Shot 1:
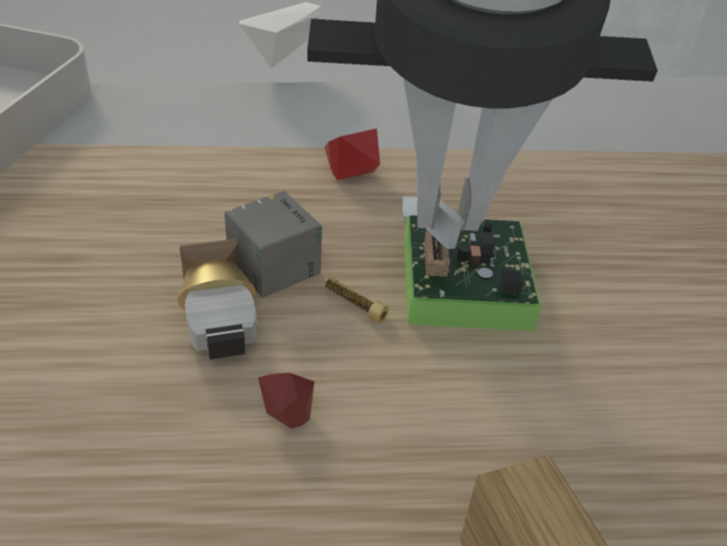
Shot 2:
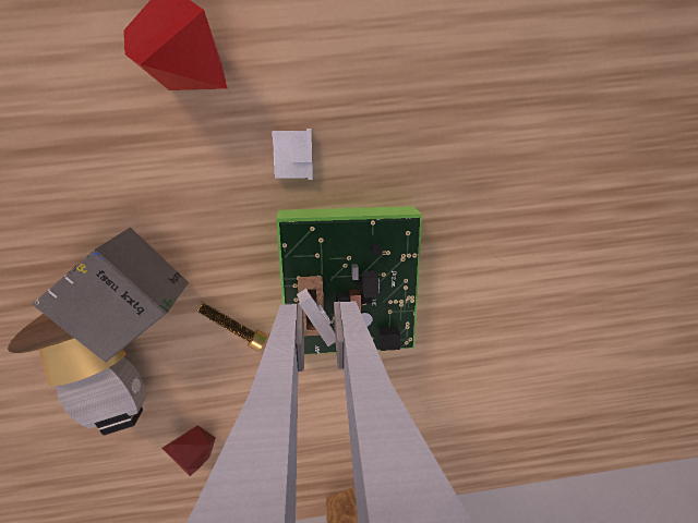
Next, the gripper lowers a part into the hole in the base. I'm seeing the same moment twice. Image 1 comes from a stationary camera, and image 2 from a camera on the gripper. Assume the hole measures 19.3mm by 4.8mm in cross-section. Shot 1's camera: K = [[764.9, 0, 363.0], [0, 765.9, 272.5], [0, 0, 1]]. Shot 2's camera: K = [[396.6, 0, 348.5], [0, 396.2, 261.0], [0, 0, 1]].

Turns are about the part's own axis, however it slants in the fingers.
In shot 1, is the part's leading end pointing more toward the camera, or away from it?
Away
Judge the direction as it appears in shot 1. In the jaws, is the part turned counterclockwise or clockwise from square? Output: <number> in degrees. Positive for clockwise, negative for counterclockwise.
-30
